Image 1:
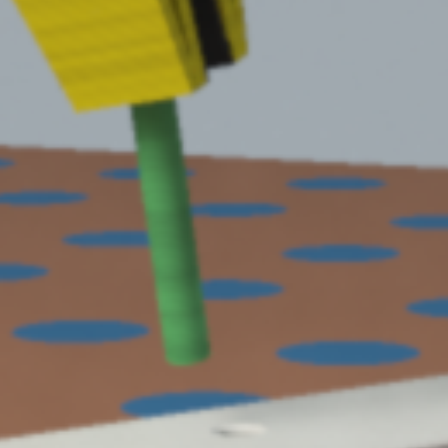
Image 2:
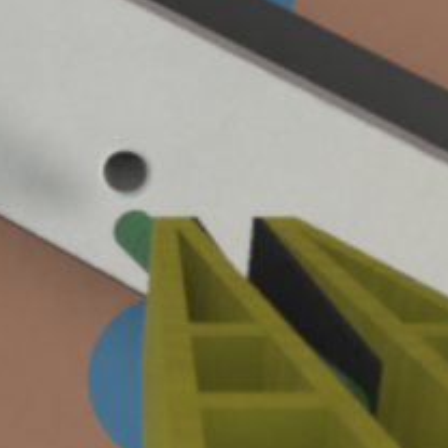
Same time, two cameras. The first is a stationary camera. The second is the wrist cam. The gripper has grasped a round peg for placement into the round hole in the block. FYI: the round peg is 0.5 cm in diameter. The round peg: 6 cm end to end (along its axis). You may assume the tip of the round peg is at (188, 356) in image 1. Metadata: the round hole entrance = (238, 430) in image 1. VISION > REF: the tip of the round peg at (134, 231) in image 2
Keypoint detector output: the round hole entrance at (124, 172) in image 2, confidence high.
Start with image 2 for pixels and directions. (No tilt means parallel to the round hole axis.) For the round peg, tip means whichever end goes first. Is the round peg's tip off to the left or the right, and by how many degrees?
The left, 14°

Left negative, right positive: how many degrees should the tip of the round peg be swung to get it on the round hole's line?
14°

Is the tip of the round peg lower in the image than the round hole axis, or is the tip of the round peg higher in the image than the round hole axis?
lower

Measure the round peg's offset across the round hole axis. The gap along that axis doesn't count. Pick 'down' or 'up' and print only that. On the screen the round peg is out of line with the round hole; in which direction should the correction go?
up

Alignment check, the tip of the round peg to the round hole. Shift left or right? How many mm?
1.4 mm left
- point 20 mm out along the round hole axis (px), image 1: (236, 252)
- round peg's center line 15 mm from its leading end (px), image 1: (171, 230)
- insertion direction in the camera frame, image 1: [0.01, 0.98, 0.20]
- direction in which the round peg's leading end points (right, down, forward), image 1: [0.12, 0.91, 0.41]
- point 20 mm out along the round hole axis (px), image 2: (122, 203)
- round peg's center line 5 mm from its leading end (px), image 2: (145, 240)
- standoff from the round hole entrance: 8.2 mm
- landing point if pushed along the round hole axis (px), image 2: (135, 216)
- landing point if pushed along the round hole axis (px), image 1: (189, 428)

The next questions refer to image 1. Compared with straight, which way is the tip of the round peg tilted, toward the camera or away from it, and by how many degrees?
Away from the camera, 12°
